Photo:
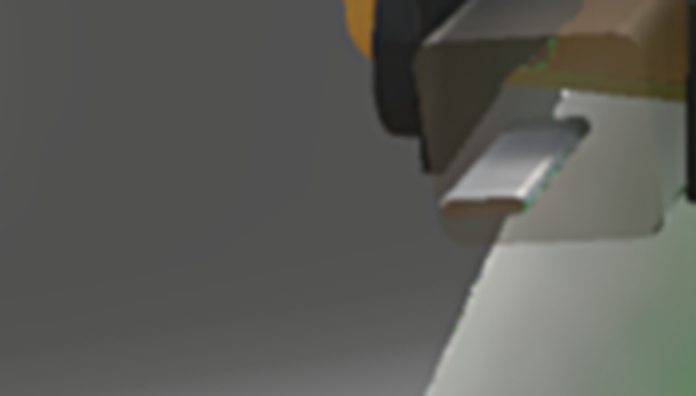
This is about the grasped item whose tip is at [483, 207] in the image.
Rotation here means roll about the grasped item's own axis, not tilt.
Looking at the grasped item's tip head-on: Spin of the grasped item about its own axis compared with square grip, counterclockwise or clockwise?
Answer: Counterclockwise
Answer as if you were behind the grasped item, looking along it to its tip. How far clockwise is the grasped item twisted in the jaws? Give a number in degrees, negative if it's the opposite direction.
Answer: 9
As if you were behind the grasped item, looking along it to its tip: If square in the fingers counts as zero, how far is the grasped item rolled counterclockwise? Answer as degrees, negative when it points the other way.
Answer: -9
